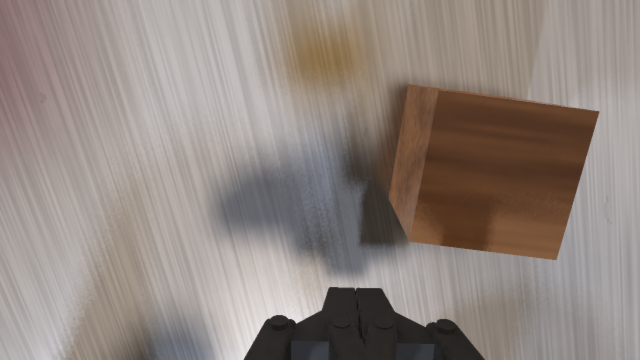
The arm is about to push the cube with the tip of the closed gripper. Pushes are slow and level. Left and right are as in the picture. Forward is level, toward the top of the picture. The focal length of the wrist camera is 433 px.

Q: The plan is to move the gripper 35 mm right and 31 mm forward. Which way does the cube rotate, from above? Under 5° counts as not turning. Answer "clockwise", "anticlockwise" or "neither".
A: anticlockwise
